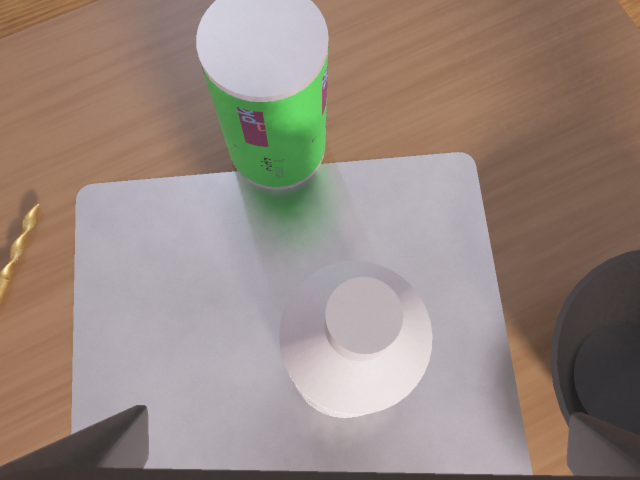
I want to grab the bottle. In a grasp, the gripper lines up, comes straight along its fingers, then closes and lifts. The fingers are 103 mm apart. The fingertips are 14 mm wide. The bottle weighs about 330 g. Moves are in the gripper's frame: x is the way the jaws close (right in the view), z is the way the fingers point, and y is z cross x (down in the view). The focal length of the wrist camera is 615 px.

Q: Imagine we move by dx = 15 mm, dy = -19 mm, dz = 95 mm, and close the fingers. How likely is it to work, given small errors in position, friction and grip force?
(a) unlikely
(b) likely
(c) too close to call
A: b
